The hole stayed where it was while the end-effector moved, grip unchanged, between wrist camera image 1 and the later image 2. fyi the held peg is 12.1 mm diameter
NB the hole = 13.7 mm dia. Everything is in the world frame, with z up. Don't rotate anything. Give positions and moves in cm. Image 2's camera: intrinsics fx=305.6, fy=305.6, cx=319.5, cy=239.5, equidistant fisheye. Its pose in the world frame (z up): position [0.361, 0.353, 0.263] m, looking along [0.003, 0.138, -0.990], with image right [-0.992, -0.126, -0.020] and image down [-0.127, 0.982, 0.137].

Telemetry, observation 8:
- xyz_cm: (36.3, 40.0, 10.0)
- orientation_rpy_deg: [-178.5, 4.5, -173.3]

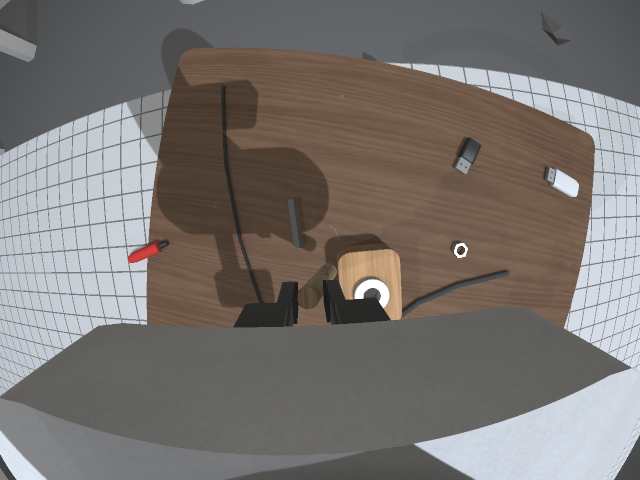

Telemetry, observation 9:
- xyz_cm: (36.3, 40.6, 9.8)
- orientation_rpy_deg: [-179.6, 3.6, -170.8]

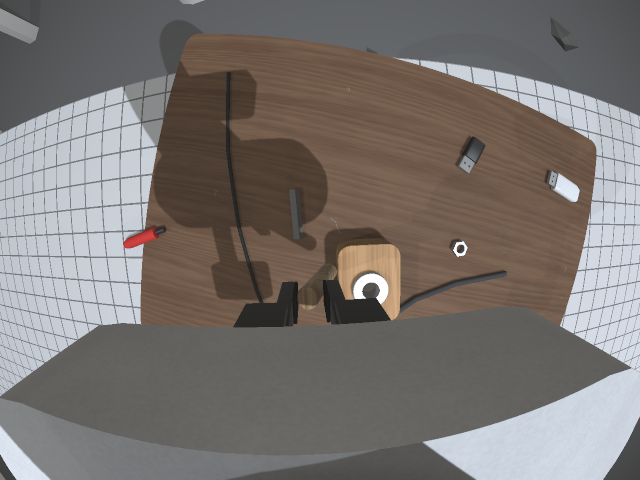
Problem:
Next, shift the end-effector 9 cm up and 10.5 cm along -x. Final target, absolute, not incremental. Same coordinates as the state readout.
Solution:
(25.8, 40.6, 18.8)
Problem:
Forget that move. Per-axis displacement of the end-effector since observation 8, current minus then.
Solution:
(0.0, 0.6, -0.2)
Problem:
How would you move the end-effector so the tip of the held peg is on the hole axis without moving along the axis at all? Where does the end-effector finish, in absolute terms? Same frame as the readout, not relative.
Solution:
(32.8, 41.9, 9.8)
